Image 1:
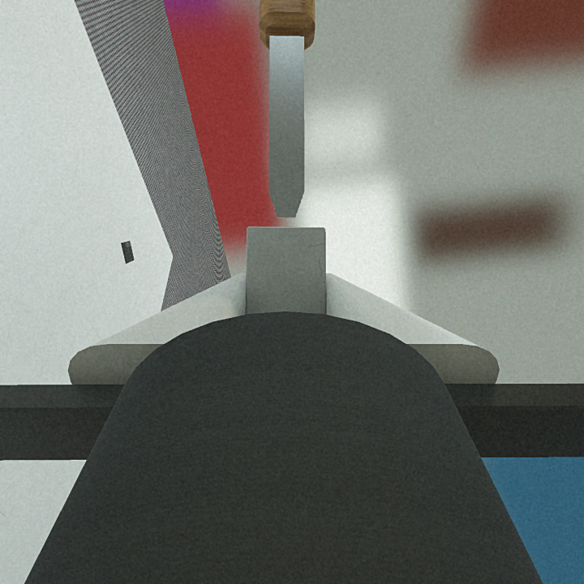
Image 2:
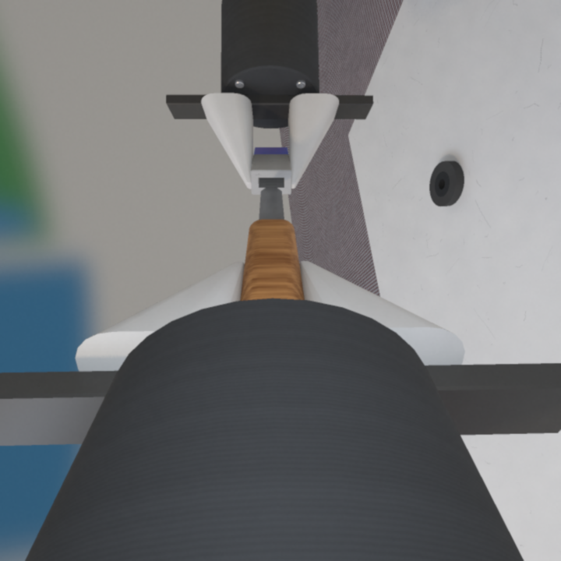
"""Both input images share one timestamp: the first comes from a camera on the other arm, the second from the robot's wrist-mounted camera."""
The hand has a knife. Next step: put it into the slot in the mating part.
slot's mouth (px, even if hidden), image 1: [286, 232]
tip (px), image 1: [286, 217]
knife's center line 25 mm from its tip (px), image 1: [286, 138]
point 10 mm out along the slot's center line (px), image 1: [286, 199]
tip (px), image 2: [271, 188]
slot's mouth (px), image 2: [271, 182]
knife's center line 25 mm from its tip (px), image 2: [271, 204]
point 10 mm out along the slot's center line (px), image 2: [271, 188]
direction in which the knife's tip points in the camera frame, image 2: [-0.03, -0.55, 0.83]
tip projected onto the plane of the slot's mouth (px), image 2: [271, 185]
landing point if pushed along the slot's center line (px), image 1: [286, 233]
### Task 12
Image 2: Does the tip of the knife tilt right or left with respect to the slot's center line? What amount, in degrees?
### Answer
0.0°
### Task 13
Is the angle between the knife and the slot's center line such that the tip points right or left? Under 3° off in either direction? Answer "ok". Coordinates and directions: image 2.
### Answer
ok
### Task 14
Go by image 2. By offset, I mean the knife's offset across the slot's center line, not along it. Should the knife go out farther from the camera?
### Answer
No
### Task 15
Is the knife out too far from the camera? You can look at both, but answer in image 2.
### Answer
Yes
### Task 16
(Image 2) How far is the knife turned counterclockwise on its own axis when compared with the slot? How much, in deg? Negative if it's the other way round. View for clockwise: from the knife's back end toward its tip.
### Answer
0.0
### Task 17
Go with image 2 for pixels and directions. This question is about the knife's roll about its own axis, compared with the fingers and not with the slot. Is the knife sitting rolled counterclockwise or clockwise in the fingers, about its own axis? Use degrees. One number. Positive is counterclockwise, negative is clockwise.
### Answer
0.0
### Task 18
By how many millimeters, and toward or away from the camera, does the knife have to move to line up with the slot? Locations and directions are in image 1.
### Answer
1.3 mm toward the camera.
